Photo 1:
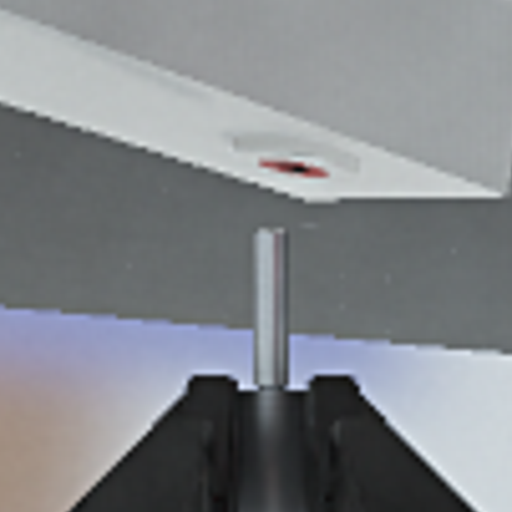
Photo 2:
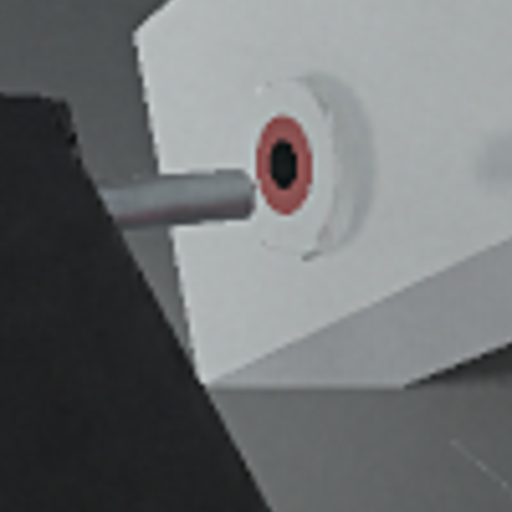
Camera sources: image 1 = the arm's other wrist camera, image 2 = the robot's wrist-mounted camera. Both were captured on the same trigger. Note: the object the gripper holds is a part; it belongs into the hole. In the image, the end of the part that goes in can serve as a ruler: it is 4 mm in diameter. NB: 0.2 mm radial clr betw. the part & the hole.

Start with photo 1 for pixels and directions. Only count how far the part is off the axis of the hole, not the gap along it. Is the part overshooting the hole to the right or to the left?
left
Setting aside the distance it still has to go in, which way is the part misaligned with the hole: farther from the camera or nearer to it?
Nearer
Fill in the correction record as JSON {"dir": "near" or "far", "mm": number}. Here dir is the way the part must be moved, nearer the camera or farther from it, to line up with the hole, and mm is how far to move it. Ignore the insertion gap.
{"dir": "far", "mm": 7.7}
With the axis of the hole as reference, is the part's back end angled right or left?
right
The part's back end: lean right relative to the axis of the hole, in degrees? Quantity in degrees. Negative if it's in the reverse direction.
+10
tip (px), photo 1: [272, 229]
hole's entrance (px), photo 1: [294, 168]
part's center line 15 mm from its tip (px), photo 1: [272, 363]
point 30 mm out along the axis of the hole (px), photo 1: [252, 418]
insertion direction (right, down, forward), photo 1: [0.17, -0.99, 0.01]
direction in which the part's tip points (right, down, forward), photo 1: [0.00, -1.00, -0.02]
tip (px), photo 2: [248, 192]
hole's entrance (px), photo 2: [283, 164]
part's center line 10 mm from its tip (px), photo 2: [135, 204]
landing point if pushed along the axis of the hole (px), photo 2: [336, 197]
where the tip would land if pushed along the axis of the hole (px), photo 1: [285, 154]
